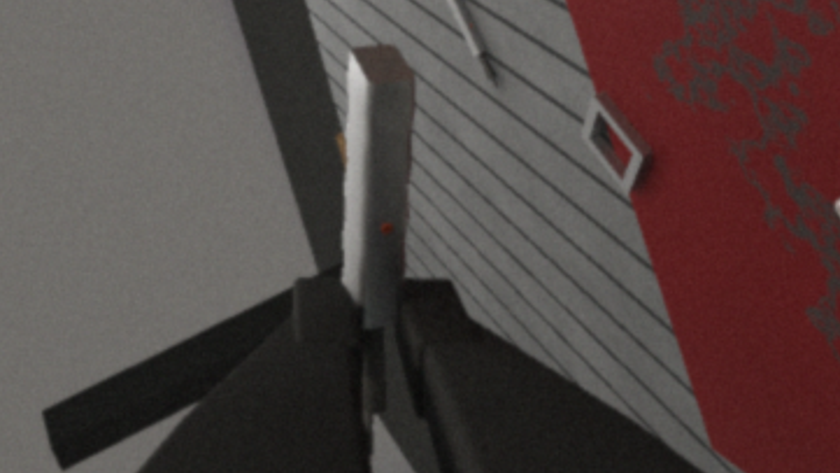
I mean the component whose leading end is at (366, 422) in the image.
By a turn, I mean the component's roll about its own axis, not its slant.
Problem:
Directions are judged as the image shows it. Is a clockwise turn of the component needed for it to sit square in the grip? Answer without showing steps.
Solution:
Yes
